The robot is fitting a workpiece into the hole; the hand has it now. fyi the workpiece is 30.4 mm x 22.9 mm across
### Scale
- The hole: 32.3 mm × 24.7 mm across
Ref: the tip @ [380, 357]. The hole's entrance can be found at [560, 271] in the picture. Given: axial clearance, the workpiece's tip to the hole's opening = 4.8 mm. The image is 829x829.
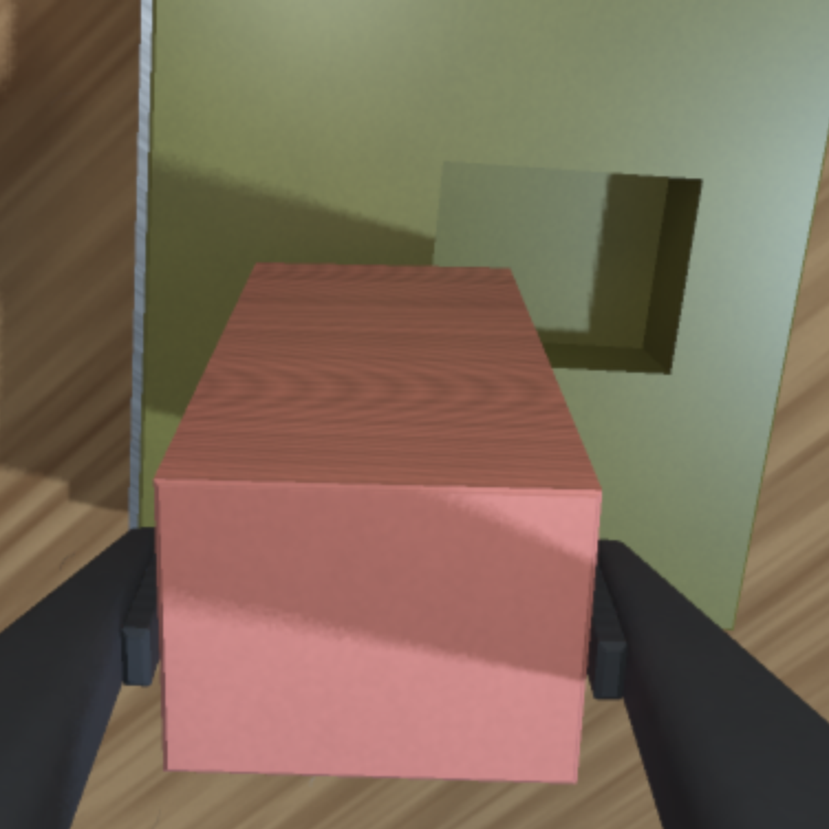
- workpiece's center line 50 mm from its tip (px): [376, 494]
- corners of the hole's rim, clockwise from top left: [443, 160], [703, 179], [670, 374], [423, 360]
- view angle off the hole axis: 17°
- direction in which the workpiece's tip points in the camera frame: [0.03, -0.36, 0.93]
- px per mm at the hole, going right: 7.9
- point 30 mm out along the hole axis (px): [621, 327]
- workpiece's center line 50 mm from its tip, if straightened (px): [433, 496]
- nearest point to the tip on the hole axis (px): [569, 279]
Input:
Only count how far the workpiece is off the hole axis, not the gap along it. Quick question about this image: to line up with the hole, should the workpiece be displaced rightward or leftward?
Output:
It should be displaced rightward.
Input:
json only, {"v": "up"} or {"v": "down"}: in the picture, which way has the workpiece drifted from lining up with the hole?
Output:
{"v": "down"}
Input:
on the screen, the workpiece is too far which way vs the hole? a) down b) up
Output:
a
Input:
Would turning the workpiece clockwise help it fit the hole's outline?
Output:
Yes.
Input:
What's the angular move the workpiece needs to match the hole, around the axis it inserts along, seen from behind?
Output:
3 degrees clockwise
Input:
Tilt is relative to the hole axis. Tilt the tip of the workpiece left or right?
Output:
Left
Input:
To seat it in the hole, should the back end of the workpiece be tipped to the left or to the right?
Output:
right
